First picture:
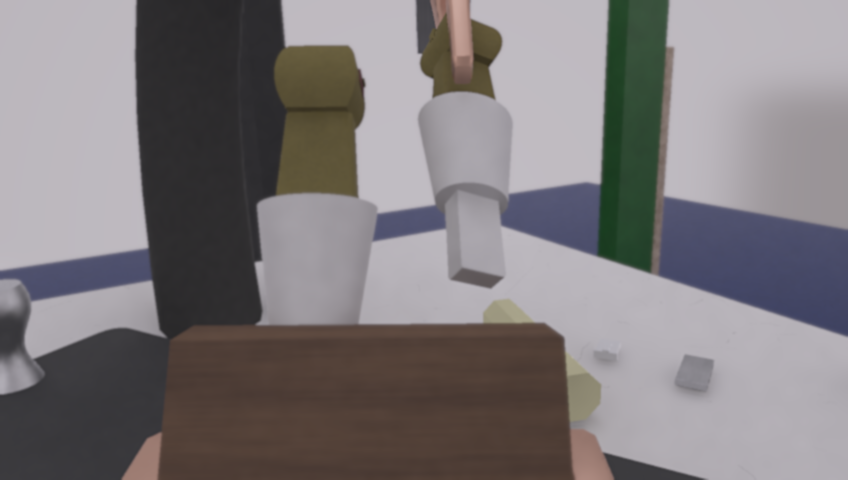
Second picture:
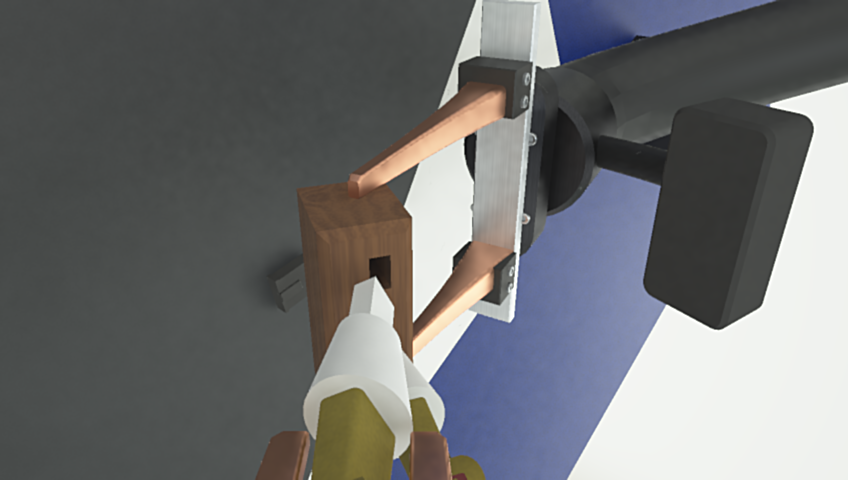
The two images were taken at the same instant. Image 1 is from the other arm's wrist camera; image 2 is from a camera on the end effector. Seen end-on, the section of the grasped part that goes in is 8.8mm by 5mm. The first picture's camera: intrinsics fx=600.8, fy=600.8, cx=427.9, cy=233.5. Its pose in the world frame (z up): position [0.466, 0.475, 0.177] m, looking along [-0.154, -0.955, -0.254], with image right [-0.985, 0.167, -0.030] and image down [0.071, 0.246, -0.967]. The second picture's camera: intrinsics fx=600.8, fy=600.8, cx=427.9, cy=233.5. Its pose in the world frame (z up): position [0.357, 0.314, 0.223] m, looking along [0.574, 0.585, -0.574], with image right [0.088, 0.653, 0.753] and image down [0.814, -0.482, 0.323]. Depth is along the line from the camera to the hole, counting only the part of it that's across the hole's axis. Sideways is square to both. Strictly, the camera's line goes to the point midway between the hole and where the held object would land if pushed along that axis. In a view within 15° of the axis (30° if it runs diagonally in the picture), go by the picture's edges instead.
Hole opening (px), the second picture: [380, 273]
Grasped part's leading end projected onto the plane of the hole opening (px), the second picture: [364, 275]
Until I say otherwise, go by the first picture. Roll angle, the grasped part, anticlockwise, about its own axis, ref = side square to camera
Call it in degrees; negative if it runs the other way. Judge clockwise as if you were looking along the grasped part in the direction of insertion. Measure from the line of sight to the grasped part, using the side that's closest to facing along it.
31.4
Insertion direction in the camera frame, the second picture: [-0.35, -0.43, 0.83]
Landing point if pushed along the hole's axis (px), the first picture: [478, 328]
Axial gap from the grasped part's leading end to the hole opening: 8.8 mm
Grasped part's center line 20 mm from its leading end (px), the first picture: [470, 188]
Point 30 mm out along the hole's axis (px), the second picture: [423, 349]
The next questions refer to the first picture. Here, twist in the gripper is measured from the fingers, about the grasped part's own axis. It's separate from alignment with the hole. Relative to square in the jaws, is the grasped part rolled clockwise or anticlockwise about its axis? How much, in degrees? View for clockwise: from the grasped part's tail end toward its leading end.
26.0 degrees anticlockwise
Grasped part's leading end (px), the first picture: [477, 278]
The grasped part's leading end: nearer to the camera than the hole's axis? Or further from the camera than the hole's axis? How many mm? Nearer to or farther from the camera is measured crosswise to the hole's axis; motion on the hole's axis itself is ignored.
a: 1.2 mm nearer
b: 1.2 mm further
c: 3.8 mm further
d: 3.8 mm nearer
c
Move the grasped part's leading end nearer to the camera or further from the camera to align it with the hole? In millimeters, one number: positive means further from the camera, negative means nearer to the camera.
-3.8
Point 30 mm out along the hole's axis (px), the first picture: [474, 156]
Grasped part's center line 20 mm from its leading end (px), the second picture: [367, 354]
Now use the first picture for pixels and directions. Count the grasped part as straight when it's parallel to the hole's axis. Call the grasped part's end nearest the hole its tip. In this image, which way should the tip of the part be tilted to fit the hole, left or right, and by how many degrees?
Left, 2.3 degrees
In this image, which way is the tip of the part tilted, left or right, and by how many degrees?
Right, 2.3 degrees
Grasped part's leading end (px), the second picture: [374, 295]
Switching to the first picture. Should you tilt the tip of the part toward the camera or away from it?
away
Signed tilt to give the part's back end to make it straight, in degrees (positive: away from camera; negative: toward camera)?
-19.6°
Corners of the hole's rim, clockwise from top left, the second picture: [368, 258], [390, 254], [391, 288], [370, 292]
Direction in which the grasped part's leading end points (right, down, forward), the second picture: [-0.01, -0.47, 0.88]
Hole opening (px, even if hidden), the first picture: [479, 326]
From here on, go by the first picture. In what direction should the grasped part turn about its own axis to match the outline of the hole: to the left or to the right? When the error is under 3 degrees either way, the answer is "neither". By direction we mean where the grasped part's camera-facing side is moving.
Left
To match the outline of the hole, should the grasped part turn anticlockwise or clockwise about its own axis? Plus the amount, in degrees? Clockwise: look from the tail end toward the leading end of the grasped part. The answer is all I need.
26.0 degrees clockwise
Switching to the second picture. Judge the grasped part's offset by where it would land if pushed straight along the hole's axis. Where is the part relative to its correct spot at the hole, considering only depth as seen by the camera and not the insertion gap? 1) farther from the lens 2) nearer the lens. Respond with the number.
2
